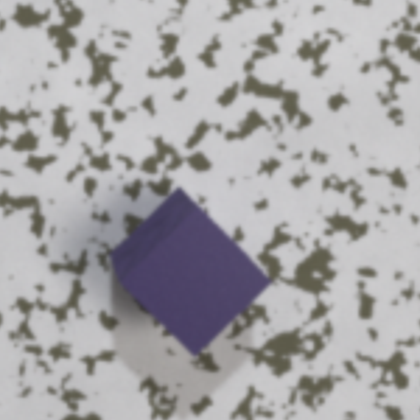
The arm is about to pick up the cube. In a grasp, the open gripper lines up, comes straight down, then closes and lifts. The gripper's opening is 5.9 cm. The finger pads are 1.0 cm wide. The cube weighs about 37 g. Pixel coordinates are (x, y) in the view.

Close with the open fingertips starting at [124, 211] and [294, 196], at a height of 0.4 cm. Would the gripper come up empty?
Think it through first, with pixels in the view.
Way in: clear.
The fingers overlap it by 3.0 cm from their tips.
They only catch its edge, so the first finger pushes it aside.
Answer: Yes
